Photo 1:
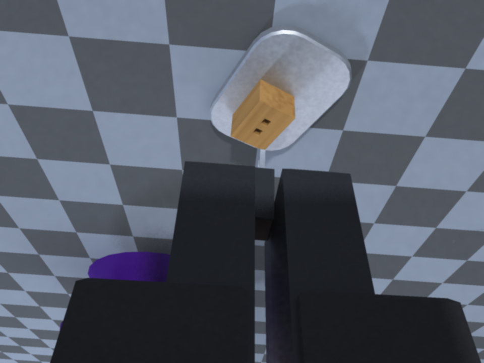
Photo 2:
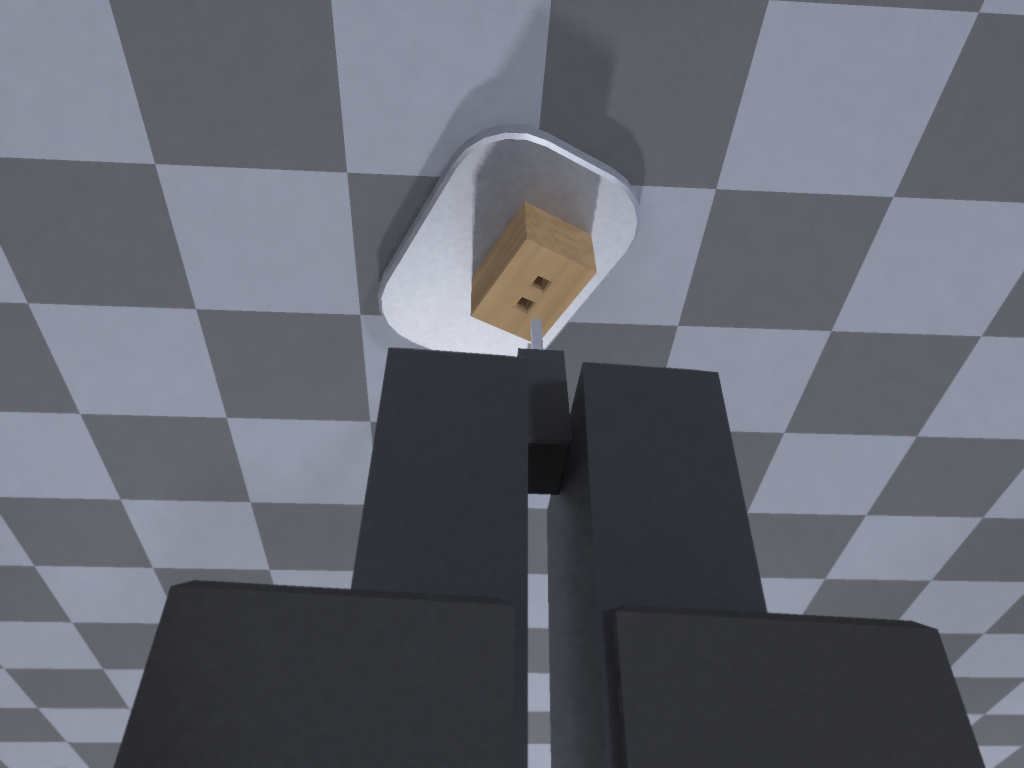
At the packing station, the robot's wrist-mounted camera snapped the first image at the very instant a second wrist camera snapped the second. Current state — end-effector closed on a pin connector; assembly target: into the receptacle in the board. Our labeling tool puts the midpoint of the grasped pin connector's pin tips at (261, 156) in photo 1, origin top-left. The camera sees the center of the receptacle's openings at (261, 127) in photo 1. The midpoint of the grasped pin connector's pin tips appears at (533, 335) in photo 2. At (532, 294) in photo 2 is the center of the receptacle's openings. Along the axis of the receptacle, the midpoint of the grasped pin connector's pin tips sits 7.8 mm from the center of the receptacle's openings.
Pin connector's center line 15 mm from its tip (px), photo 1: (259, 215)
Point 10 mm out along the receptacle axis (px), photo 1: (260, 161)
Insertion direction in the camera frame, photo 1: [0.05, -0.79, 0.61]
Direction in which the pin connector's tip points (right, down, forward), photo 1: [0.05, -0.79, 0.61]
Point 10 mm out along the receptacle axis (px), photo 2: (535, 355)
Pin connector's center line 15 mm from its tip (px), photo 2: (540, 442)
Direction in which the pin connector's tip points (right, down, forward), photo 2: [-0.02, -0.72, 0.70]
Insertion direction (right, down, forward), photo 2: [-0.02, -0.72, 0.70]
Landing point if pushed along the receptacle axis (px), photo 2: (531, 288)
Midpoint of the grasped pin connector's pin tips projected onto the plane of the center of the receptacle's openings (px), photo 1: (262, 130)

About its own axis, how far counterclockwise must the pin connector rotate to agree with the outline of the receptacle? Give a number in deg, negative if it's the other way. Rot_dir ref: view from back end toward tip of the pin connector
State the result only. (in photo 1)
-25

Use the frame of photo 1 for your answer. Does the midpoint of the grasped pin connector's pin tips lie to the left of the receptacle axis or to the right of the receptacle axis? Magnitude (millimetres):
Right, 0.1 mm

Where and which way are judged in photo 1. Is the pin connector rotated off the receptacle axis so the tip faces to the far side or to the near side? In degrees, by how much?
0°

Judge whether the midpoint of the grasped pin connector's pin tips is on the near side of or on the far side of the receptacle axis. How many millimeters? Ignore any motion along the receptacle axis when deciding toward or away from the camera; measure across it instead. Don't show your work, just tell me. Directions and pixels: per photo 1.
Far side, 0.9 mm

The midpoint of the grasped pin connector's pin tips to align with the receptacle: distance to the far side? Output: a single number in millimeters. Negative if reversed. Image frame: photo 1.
-0.9
